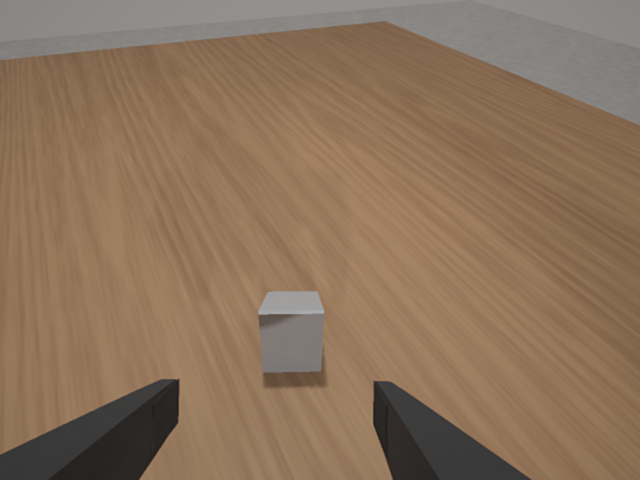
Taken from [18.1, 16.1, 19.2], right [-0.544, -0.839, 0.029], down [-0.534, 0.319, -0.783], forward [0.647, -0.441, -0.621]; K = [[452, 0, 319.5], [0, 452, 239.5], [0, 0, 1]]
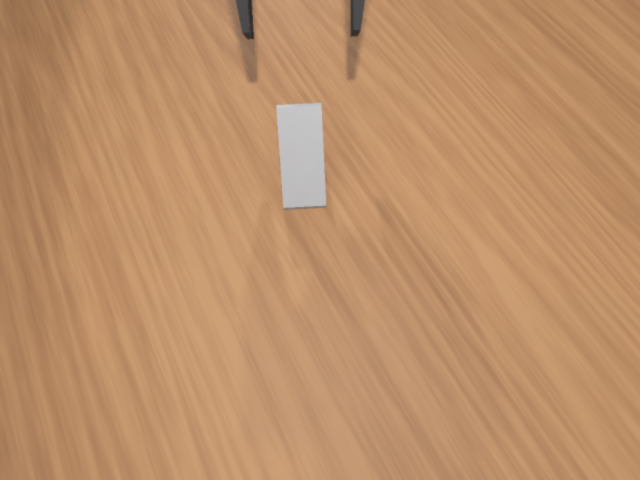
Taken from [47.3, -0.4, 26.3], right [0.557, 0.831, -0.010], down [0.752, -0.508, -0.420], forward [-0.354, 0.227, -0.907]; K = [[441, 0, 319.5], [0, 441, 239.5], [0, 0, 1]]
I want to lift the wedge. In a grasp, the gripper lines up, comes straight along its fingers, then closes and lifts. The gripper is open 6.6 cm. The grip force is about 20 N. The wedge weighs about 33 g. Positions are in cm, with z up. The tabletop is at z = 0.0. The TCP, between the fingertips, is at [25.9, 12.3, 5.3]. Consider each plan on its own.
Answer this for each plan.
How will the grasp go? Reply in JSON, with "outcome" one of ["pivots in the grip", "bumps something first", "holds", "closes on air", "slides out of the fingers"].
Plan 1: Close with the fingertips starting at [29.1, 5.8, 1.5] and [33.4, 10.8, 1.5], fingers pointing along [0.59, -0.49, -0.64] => {"outcome": "holds"}
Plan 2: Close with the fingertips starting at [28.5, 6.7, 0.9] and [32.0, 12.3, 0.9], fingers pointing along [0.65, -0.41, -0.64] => {"outcome": "holds"}
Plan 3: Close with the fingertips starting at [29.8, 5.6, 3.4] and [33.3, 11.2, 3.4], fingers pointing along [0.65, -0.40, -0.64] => {"outcome": "holds"}
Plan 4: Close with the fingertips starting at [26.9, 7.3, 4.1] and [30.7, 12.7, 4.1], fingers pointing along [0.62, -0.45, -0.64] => {"outcome": "closes on air"}
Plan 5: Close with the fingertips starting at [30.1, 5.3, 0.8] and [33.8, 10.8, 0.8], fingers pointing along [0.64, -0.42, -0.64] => {"outcome": "holds"}
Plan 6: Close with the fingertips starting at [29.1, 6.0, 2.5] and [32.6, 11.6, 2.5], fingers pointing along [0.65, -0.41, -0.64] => {"outcome": "holds"}
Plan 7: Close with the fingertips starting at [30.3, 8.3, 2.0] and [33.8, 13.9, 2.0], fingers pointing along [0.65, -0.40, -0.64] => {"outcome": "bumps something first"}
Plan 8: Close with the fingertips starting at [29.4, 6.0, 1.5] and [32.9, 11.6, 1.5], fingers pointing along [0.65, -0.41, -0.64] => {"outcome": "holds"}
